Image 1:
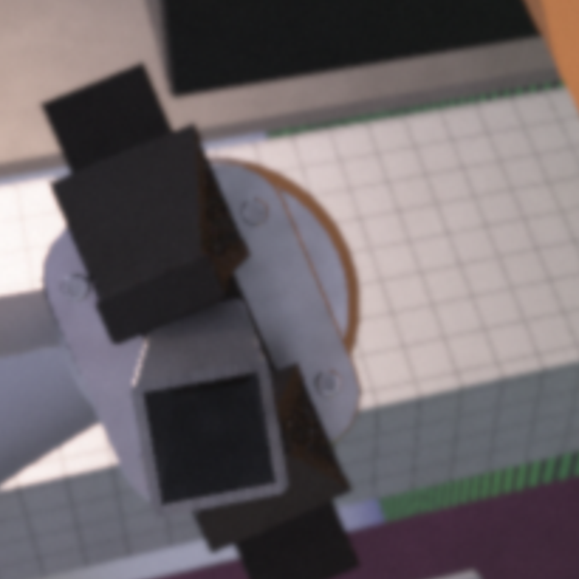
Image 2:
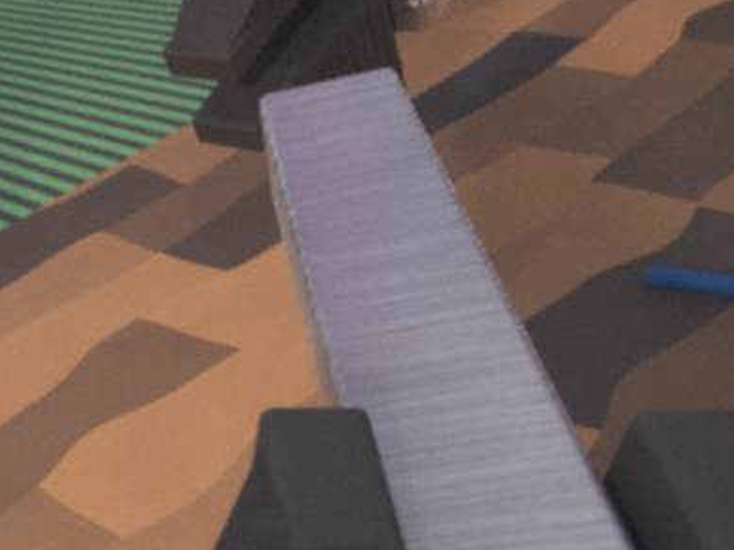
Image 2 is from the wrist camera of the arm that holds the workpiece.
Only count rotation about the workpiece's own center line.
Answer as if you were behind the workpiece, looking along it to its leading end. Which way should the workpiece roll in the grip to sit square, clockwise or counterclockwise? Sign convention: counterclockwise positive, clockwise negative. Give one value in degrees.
-14

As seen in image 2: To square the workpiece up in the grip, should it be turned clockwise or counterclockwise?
clockwise
